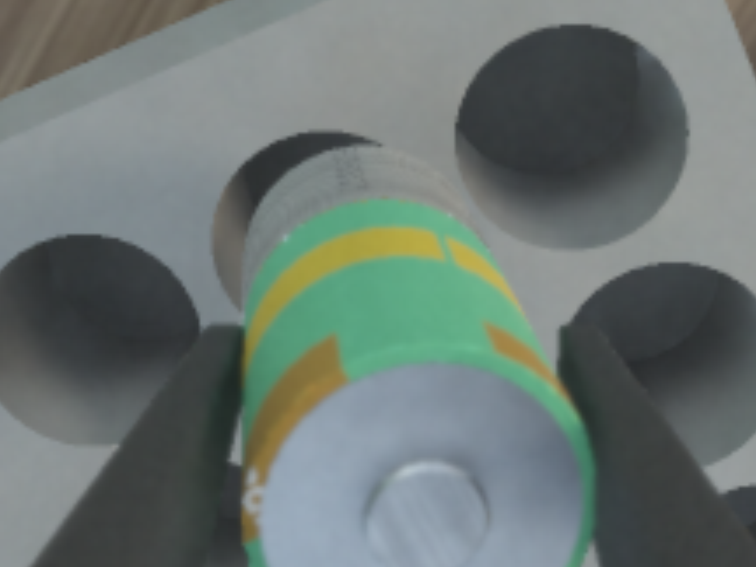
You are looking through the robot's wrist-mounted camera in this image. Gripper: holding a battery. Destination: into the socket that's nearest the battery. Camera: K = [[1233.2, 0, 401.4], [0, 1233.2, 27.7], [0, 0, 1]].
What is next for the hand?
Tilt the battery's tail end 7.1° to the left, pivoting on its tip. Shift the battery 4.2 mm to the left and 4.5 mm further from the camera. Then push it straight in.

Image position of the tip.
(361, 256)

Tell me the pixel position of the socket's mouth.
(326, 242)

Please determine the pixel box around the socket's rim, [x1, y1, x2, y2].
[211, 130, 441, 350]

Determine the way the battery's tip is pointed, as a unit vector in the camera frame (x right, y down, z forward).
[-0.12, -0.19, 0.97]

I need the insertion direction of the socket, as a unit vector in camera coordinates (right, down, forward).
[0.00, -0.18, 0.98]

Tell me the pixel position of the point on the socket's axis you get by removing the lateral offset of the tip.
(318, 289)

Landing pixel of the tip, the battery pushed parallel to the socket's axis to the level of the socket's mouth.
(365, 212)
